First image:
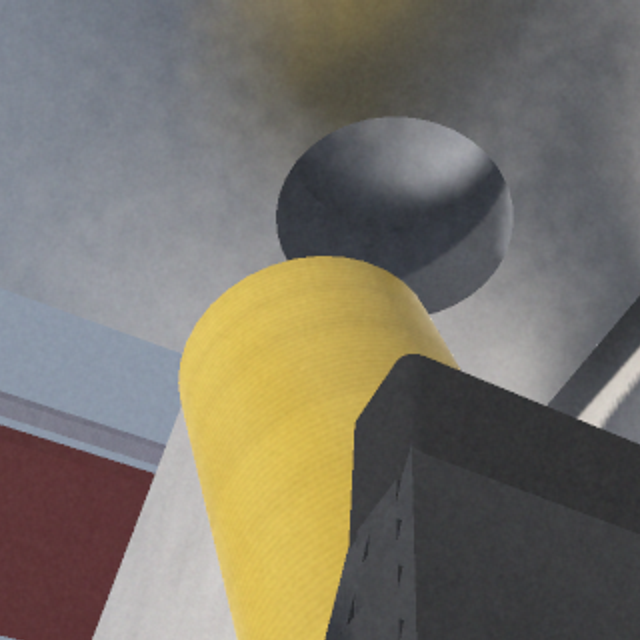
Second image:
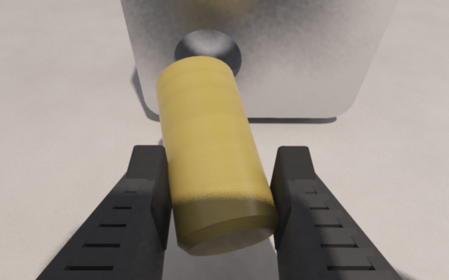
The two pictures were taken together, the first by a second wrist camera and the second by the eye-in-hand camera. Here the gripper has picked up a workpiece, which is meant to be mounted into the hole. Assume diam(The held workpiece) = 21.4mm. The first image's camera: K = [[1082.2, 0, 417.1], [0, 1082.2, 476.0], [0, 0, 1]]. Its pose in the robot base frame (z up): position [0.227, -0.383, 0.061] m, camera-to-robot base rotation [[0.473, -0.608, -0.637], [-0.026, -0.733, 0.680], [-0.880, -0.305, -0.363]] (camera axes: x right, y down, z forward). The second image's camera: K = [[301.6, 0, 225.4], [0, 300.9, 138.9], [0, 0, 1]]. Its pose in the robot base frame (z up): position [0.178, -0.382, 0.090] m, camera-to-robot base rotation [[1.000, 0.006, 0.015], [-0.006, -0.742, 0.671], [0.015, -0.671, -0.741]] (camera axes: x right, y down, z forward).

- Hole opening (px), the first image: (395, 226)
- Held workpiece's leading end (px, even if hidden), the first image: (306, 361)
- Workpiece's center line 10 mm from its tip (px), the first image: (335, 433)
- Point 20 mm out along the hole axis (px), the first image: (397, 363)
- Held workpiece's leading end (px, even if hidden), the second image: (194, 81)
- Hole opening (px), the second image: (207, 61)
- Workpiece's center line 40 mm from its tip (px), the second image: (227, 222)
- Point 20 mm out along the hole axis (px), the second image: (205, 99)
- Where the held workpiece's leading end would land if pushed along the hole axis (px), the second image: (198, 41)
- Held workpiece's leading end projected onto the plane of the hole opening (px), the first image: (315, 219)
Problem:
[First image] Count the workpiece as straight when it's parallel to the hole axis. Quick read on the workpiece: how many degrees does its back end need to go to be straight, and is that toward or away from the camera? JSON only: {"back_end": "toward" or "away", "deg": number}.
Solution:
{"back_end": "away", "deg": 7}
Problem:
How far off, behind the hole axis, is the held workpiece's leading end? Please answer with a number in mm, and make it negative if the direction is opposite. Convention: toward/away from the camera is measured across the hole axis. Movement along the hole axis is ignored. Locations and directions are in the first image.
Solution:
-0.4
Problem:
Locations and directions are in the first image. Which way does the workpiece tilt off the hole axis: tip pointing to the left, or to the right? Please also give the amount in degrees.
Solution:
Left, 15°
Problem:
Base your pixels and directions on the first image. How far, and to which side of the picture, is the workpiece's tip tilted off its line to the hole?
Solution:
15° to the left
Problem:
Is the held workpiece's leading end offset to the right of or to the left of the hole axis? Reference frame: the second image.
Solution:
Left
